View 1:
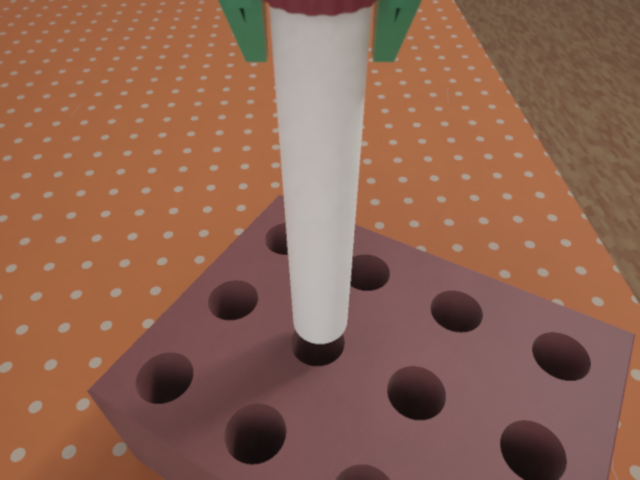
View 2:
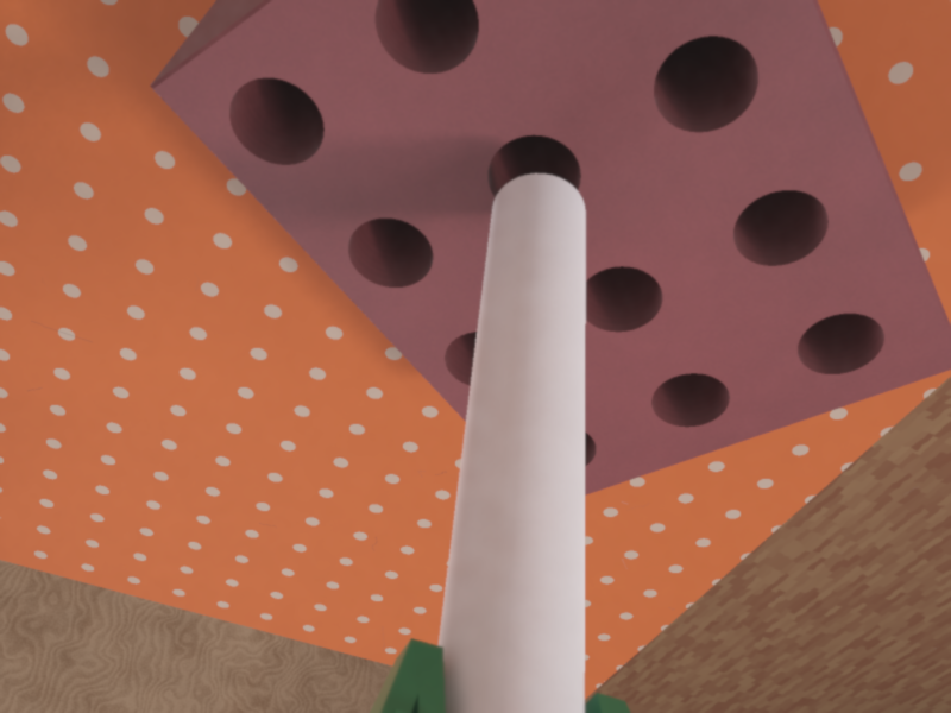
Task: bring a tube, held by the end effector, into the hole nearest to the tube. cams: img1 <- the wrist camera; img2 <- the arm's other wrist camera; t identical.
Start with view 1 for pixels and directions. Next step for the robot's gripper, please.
Swing the tube's back end 3 deg farther from the camera, pivoting on its tip. Move the tube 0.10 cm left and 0.06 cm closer to the camera. Then guide it straight in.
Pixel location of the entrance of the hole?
[317, 342]
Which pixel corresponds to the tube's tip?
[320, 321]
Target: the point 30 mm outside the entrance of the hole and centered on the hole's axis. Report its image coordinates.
[316, 288]
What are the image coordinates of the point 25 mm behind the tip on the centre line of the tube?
[320, 276]
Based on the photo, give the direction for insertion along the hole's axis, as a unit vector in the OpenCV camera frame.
[0.01, 0.69, 0.72]
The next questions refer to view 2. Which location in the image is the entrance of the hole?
[534, 177]
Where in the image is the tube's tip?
[538, 209]
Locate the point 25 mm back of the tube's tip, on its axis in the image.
[533, 296]
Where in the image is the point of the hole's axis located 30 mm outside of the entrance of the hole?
[529, 266]
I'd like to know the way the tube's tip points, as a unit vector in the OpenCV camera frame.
[0.09, -0.72, 0.69]
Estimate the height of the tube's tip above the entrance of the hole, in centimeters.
1.19
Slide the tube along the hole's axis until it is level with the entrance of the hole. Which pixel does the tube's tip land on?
[540, 177]
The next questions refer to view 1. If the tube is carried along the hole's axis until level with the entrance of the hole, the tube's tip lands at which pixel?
[320, 340]
